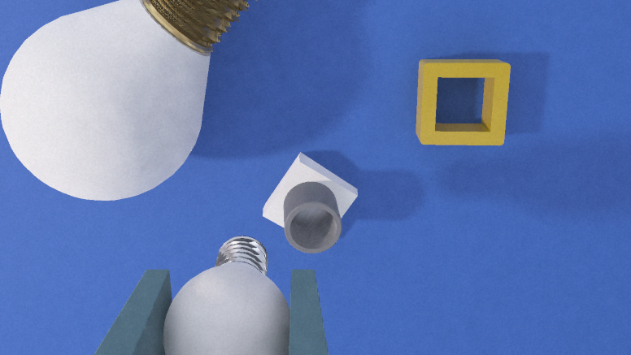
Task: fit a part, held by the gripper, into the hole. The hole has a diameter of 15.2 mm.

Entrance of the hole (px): [313, 228]
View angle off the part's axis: 32 deg

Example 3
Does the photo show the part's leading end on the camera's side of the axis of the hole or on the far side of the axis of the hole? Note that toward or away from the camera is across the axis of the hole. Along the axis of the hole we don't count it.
Camera's side

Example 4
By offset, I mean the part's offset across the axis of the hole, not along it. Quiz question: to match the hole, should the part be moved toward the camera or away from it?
Away from it
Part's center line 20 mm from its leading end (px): [234, 300]
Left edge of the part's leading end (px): [219, 256]
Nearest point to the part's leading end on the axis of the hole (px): [319, 270]
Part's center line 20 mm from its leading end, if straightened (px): [238, 301]
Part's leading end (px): [243, 256]

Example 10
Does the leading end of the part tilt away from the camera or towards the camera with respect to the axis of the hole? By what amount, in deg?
1 deg away
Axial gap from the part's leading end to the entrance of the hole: 24.2 mm
